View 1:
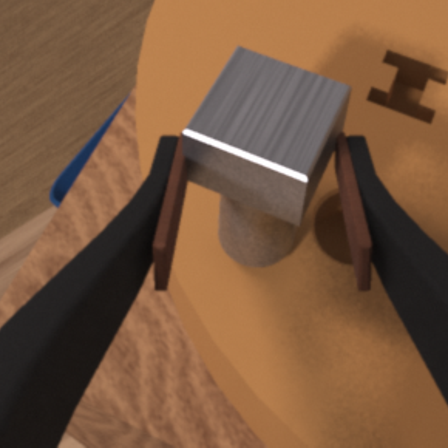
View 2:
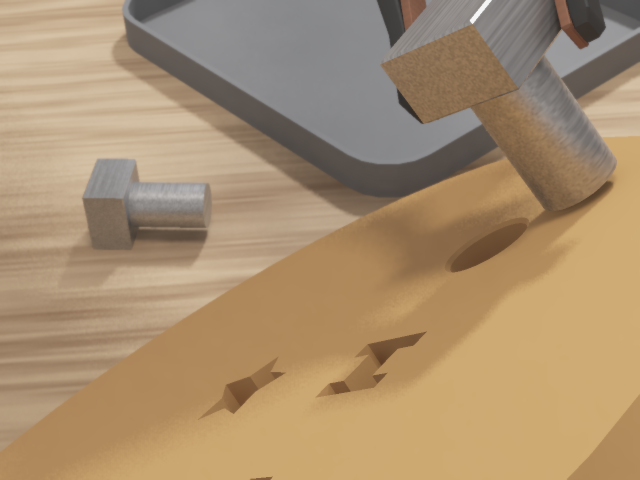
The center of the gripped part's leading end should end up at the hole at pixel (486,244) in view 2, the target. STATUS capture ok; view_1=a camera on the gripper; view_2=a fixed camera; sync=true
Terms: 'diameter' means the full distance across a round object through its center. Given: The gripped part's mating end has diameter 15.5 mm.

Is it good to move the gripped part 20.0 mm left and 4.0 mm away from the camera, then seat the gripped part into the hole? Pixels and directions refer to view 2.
Not yet. Tilt the gripped part's rear end 5 degrees right and 7 degrees away from the camera, pivoting on its tip. Then make that move, and guide it straight in.
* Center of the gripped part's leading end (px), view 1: (256, 232)
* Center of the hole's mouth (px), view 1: (353, 225)
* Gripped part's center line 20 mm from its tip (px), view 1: (262, 174)
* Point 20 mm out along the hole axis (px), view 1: (364, 181)
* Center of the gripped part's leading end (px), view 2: (578, 182)
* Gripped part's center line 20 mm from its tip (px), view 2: (517, 95)
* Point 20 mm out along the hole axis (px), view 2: (431, 153)
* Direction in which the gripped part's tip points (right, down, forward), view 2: [0.60, 0.74, 0.31]
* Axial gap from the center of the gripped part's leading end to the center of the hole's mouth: 2.5 mm
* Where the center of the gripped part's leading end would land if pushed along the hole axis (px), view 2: (585, 193)
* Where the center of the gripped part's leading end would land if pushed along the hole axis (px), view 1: (256, 237)
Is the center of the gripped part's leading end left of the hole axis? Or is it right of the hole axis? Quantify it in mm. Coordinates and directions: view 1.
19.4 mm left
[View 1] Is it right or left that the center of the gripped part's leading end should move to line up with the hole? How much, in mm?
19.4 mm right
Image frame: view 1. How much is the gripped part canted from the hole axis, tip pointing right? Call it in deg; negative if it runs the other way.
-1
